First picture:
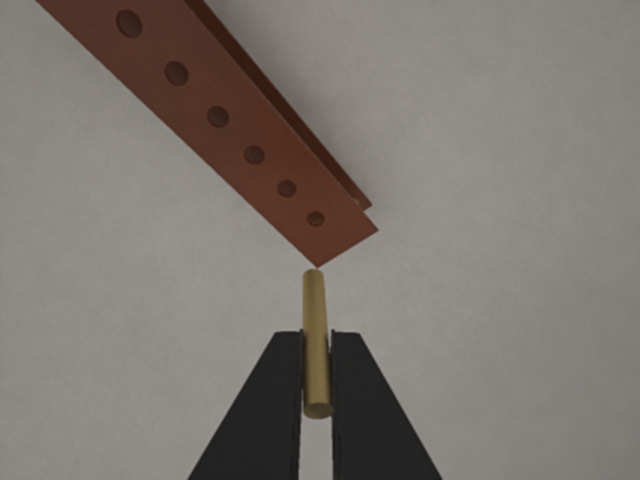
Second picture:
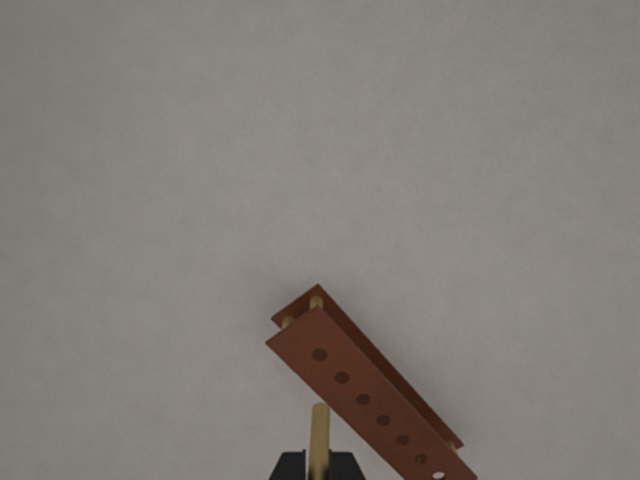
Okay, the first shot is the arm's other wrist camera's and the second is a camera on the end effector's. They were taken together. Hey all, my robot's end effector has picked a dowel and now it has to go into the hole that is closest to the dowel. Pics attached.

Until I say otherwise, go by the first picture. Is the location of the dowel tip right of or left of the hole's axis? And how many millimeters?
left, 0.6 mm
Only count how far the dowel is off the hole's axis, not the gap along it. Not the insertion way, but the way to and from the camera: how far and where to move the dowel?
0.7 mm closer to the camera
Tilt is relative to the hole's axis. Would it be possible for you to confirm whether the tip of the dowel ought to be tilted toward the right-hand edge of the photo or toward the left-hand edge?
It ought to be tilted toward the right-hand edge.
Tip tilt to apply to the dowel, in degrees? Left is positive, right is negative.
-2°
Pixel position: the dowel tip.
(313, 276)
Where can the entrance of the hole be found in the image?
(315, 219)
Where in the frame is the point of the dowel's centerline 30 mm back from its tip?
(317, 380)
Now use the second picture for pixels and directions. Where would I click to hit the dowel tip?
(321, 409)
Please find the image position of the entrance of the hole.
(319, 354)
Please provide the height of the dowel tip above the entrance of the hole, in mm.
26.7 mm
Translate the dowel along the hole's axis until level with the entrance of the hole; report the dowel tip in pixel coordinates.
(321, 353)
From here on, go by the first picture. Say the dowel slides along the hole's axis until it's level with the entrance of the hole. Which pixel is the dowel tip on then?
(313, 220)
